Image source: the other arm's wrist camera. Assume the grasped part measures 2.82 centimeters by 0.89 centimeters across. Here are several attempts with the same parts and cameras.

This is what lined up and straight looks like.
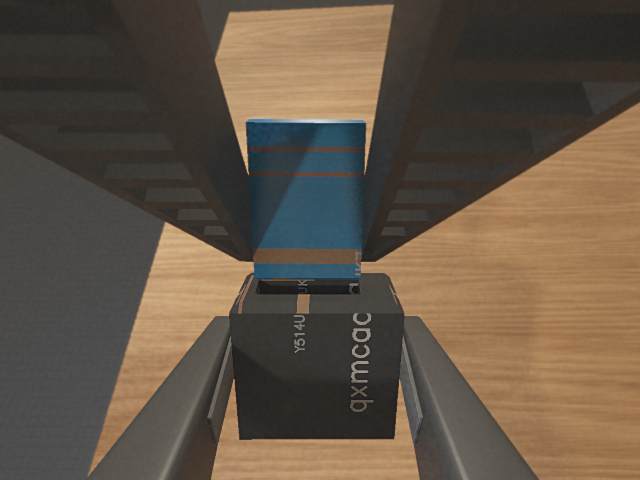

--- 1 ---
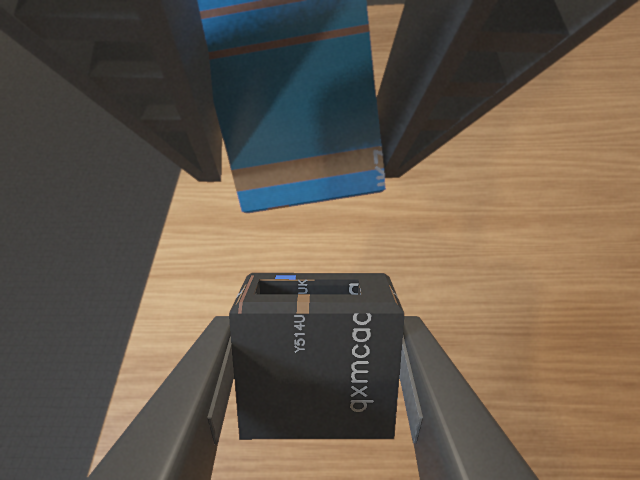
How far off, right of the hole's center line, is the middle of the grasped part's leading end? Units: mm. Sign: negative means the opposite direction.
1.5
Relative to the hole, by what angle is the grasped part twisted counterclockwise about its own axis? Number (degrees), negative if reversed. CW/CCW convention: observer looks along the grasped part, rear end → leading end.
0
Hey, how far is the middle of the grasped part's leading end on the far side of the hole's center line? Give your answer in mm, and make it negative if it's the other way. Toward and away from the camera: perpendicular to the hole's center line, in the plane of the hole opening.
-20.3
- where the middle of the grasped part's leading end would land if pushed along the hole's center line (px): (314, 325)
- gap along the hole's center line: 29.7 mm

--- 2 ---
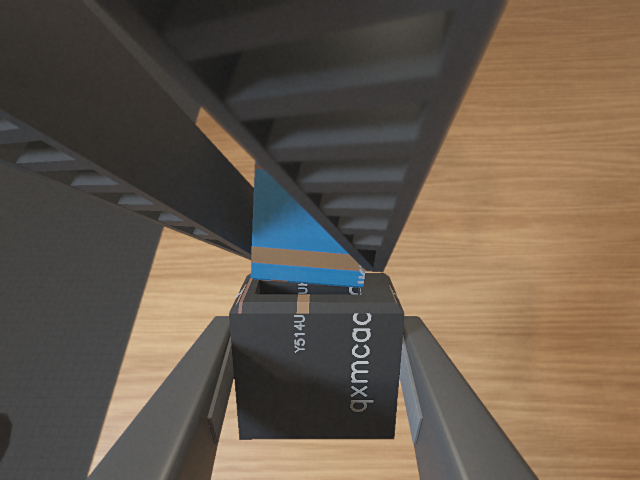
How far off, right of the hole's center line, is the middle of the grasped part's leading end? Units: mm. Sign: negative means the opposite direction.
-0.2
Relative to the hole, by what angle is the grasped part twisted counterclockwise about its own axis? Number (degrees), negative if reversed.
0
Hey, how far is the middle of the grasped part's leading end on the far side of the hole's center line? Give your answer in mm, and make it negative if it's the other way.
-5.7
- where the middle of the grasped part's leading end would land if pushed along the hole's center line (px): (307, 295)
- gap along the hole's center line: 5.3 mm

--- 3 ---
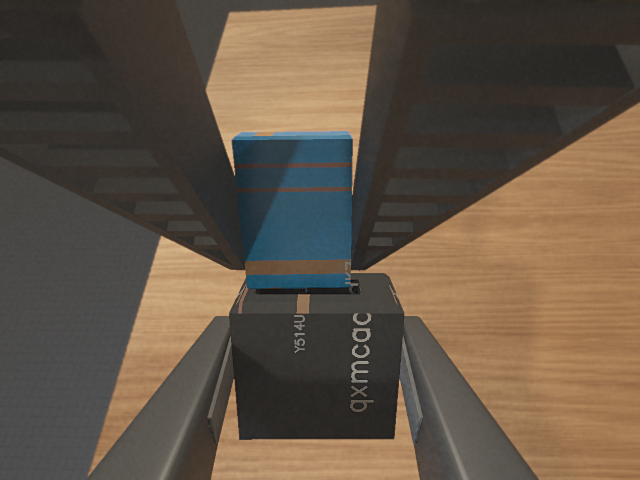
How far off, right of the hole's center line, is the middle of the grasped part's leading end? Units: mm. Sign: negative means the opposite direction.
-2.3
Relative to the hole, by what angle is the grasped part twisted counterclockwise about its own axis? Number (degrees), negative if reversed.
0
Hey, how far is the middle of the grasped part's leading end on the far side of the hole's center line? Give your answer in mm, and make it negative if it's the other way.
1.9
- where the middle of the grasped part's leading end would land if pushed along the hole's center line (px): (299, 283)
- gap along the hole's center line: 0.7 mm

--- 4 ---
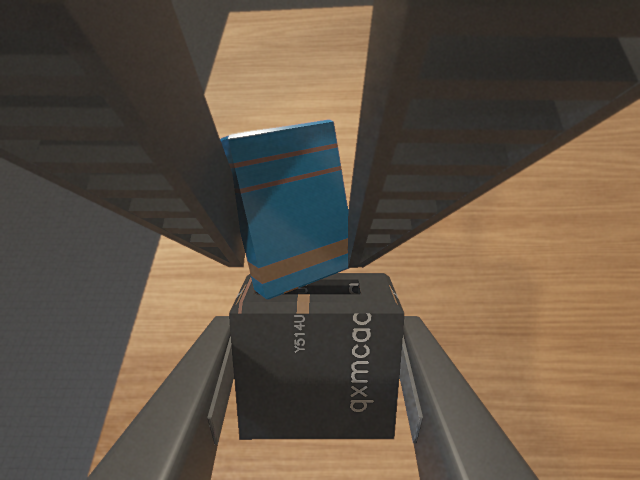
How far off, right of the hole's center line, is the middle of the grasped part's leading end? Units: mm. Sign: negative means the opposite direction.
-0.2
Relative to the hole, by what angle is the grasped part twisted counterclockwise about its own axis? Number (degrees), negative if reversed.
30
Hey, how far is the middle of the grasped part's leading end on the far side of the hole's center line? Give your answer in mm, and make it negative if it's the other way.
-0.1
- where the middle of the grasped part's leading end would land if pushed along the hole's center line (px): (307, 286)
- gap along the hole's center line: 2.4 mm

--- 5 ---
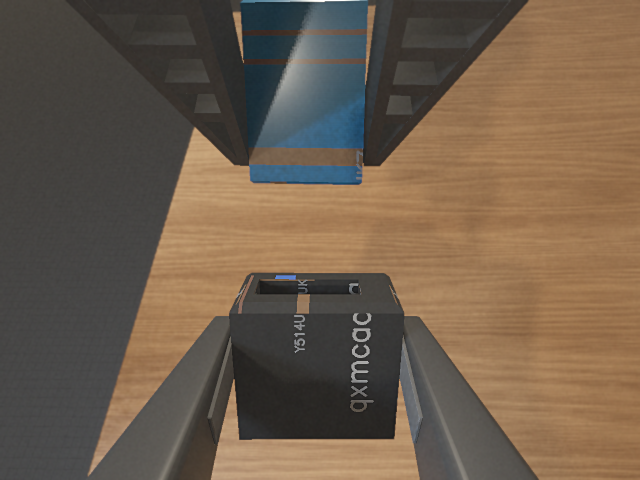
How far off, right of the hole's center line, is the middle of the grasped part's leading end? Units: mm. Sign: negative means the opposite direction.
0.1
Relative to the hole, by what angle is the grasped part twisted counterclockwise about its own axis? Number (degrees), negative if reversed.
-5
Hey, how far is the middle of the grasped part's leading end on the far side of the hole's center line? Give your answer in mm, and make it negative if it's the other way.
2.1
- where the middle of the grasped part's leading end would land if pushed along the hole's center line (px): (308, 283)
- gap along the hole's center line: 29.2 mm

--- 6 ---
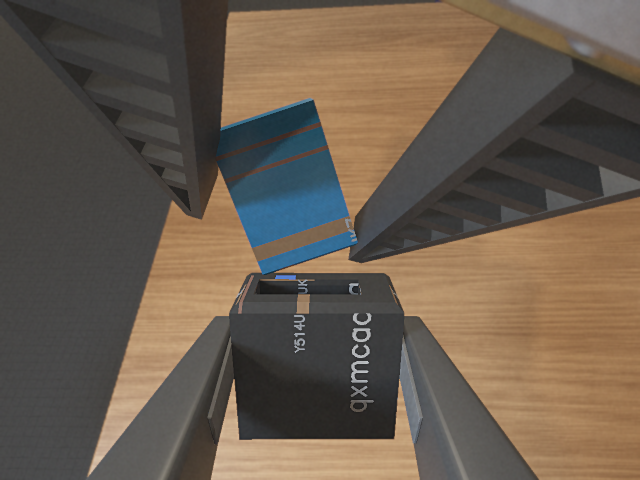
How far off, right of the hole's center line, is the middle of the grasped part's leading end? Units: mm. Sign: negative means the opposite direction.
0.6
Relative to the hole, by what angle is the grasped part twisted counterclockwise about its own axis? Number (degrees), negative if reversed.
5
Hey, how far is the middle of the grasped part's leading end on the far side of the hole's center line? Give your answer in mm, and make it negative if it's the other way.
6.5
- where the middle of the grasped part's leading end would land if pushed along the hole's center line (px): (310, 276)
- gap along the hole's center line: 6.8 mm

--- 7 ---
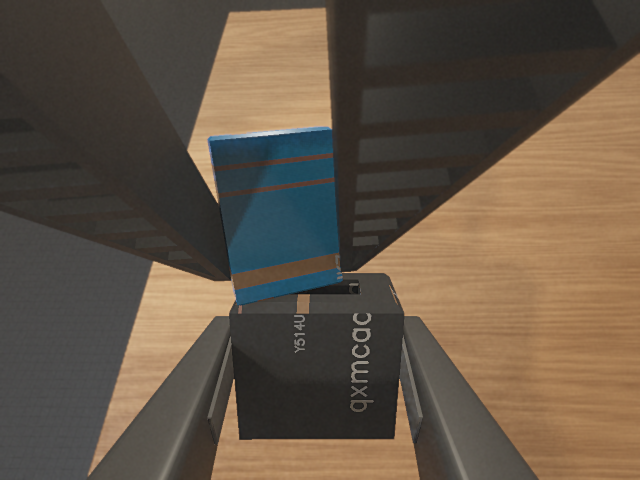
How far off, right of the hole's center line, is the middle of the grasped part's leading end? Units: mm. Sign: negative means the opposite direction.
-5.5
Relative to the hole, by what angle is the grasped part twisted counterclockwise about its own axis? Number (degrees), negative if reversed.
20
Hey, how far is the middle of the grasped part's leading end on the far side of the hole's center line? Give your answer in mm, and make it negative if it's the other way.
-3.5
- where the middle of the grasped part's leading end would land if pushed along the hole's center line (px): (288, 292)
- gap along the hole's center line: 1.3 mm
